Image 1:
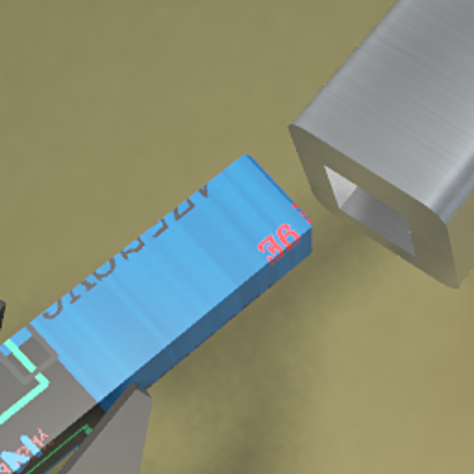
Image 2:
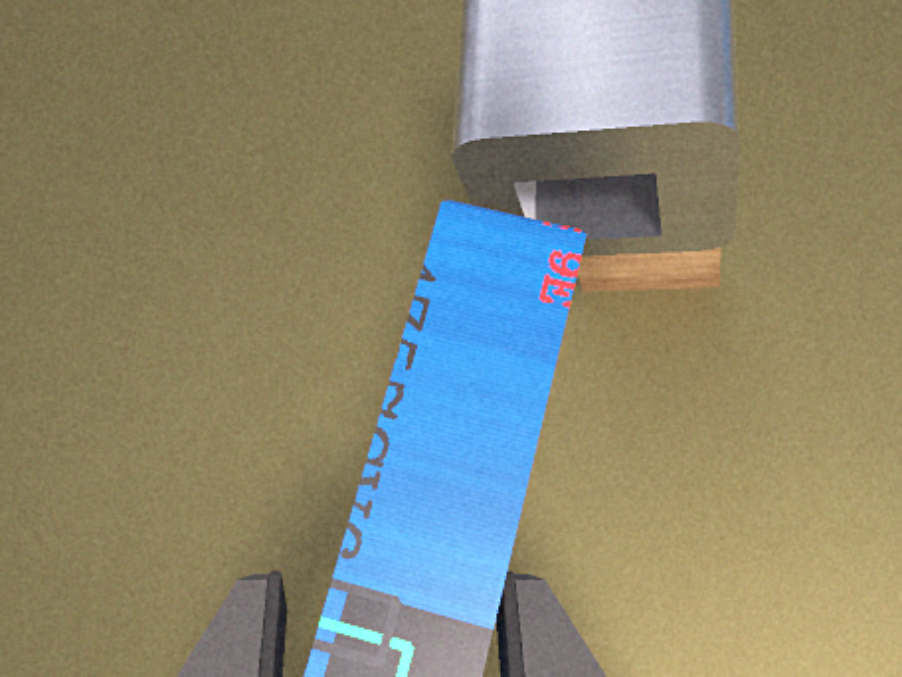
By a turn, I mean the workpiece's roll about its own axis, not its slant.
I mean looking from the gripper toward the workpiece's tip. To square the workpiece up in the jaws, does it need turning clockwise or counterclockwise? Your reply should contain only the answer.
clockwise
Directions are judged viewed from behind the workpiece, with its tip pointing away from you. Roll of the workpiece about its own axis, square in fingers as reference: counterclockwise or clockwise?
counterclockwise
